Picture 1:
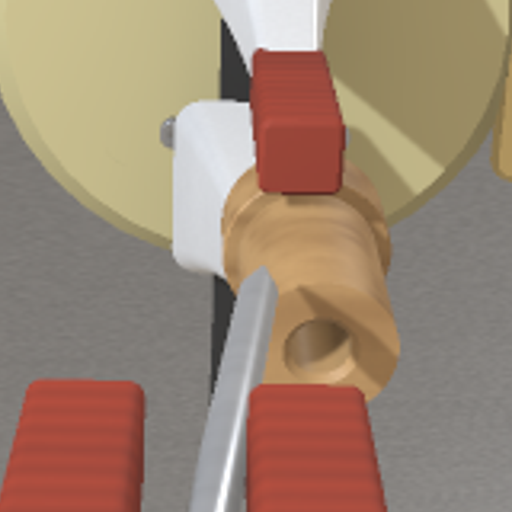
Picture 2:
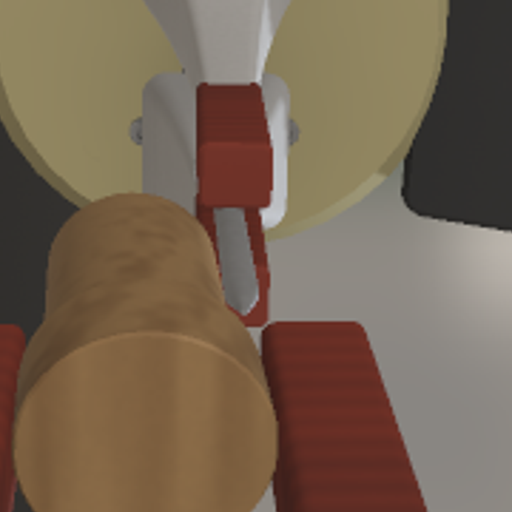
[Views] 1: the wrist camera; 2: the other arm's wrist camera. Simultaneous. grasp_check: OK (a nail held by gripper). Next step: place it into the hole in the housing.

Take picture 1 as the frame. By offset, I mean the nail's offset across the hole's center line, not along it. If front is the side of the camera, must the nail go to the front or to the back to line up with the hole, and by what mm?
To the back, 10.2 mm.
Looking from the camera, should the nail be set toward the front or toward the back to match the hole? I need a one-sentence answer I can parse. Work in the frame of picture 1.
It should be set toward the back.
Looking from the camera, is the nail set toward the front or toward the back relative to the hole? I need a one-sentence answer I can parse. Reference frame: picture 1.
It is set toward the front.
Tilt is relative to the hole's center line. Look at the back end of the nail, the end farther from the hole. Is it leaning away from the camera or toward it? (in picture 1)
Toward it
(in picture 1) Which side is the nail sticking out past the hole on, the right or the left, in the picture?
left
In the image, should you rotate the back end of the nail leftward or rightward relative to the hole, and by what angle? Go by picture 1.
Rightward, 7°
